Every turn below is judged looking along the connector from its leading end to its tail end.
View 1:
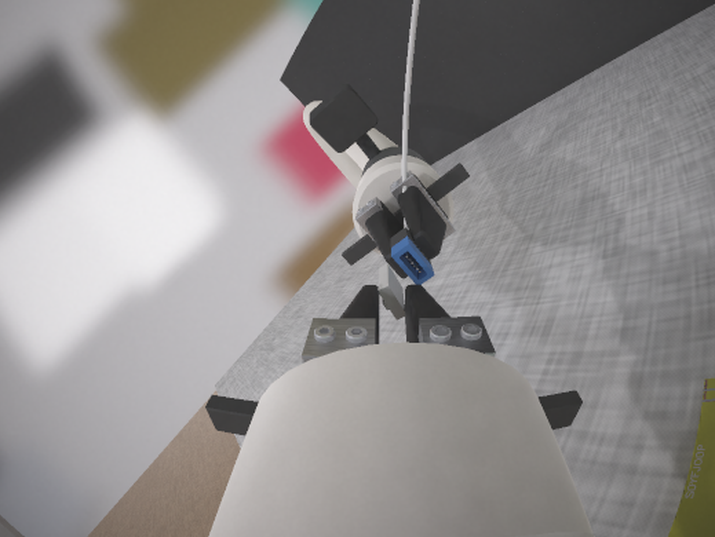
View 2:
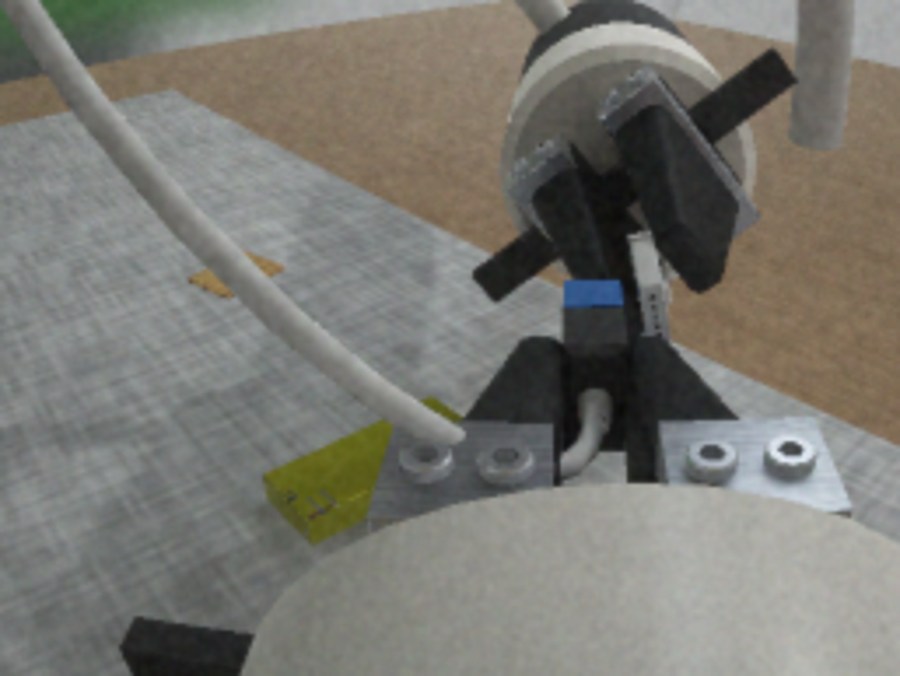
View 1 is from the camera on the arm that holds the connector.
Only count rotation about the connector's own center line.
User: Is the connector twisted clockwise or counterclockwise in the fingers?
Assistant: Clockwise

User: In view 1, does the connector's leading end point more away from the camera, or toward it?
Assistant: Away

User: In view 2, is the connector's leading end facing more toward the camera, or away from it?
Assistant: Toward
